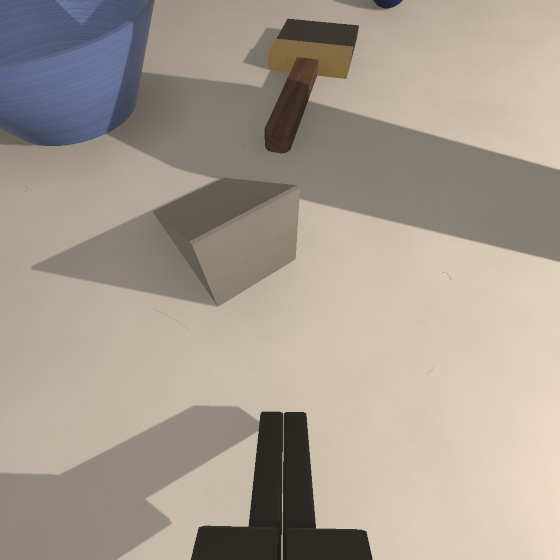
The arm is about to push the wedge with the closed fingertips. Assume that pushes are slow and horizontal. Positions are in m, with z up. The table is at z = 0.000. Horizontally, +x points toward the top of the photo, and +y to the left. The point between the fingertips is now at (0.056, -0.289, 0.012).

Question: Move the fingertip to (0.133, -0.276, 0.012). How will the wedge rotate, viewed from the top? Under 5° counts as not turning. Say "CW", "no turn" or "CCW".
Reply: CCW

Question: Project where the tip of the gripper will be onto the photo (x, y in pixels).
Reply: (256, 248)
